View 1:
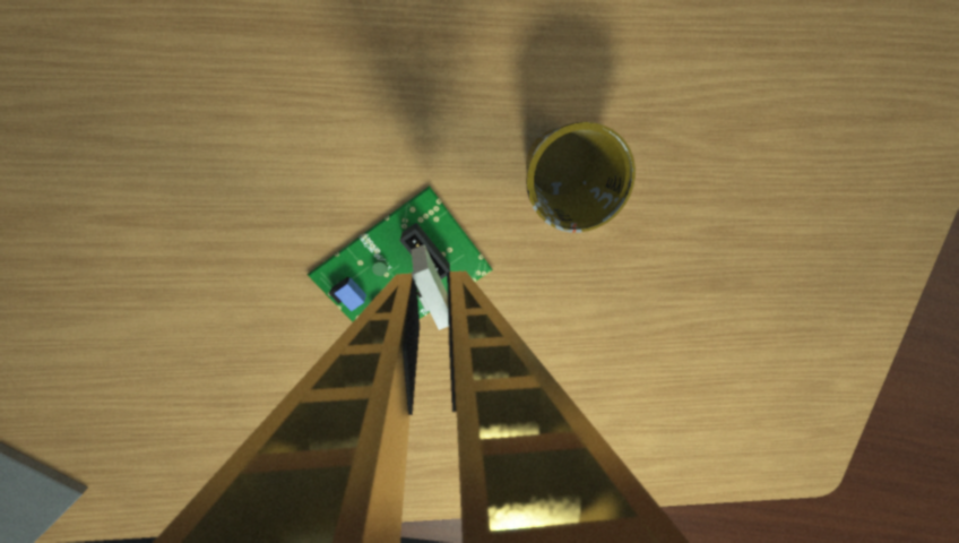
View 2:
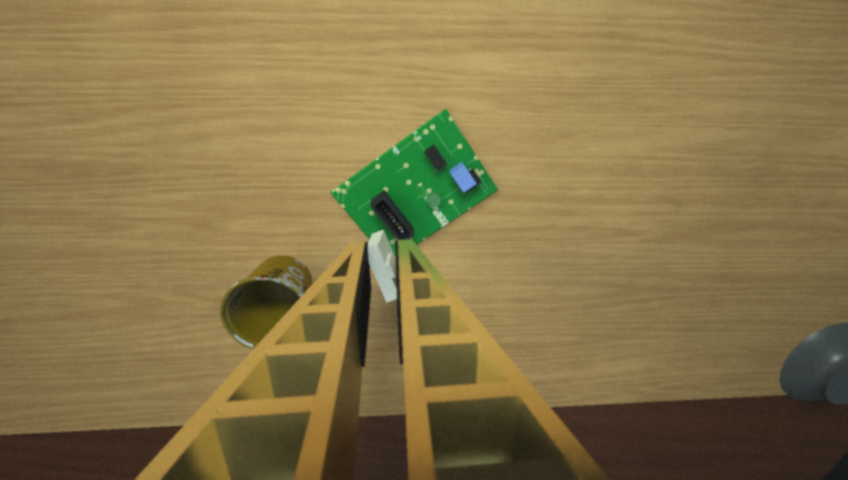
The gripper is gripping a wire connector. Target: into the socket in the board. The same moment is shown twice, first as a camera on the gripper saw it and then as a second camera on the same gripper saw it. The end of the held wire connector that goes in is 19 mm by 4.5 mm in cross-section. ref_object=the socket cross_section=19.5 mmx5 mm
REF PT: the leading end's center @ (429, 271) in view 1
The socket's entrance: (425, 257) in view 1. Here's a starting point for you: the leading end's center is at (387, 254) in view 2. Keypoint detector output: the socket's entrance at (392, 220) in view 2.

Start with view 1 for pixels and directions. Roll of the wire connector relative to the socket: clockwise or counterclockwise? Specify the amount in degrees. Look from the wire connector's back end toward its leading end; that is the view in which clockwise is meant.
15 deg clockwise

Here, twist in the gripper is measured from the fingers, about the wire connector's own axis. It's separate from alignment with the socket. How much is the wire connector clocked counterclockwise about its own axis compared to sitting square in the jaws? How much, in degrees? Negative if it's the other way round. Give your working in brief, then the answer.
Across its leading end, its midline runs from (422, 273) to (435, 268)
Square in the fingers, that would run from (422, 271) to (436, 270)
So it's rolled about 19° counterclockwise
Answer: 19

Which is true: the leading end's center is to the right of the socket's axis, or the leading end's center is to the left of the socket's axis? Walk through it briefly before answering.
Leading end at (429, 271), socket at (425, 257)
Gap along the axis ≈ 24.3 mm
Pushed straight in, it lands at (430, 245)
Its miss has a component of 4.4 px right
Scale that way ≈ 2.67 px/mm
Offset = 4.4 / 2.67 = 1.6 mm
Answer: Right

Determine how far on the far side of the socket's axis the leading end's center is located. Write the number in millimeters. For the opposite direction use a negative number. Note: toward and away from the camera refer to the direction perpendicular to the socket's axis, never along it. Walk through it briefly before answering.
View 1: leading end at (429, 271), socket at (425, 257)
View 2: leading end at (387, 254), socket at (392, 220)
Let g be the gap along the axis, d the offset away from view 1's camera, and s the offset to the right in view 1
s ≈ 1.6 mm
In view 1 it looks 4.5 mm out along the axis: 0.36 g + 0.93 d - 0.01 s = 4.5
In view 2 it looks 12.7 mm out along the axis: 0.35 g - 0.93 d - 0.09 s = 12.7
Solving: g = 24.5 mm, d = -4.6 mm
Answer: -4.6

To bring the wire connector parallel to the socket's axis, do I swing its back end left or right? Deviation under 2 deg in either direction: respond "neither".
Left
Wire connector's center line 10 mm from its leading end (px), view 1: (431, 285)
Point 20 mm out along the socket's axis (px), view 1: (423, 278)
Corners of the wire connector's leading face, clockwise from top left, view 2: (372, 233), (383, 229), (402, 274), (391, 277)
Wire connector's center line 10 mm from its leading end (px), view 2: (384, 264)
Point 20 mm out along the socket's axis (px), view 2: (392, 238)
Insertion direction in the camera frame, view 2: [-0.09, -0.39, 0.92]
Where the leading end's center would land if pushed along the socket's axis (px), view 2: (388, 230)
